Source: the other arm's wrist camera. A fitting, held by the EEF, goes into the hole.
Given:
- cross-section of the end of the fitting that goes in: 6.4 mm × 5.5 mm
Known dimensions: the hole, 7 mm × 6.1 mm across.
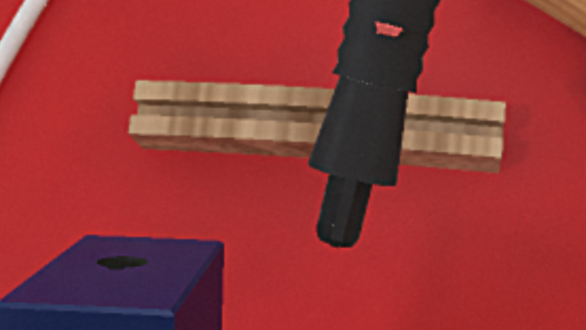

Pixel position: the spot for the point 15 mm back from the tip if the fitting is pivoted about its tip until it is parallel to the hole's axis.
(342, 120)
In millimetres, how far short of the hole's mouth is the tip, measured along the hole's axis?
1.4 mm
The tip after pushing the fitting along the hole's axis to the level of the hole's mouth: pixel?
(335, 252)
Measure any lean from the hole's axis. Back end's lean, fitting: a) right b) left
a
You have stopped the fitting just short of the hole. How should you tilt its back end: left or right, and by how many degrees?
Left, 9.5°
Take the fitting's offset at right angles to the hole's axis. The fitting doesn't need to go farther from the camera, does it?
No, it doesn't.
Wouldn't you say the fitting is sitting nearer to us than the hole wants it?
No
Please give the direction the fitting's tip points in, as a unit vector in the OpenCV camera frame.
[-0.23, 0.88, 0.41]
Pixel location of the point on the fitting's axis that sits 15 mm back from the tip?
(364, 124)
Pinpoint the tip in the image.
(335, 241)
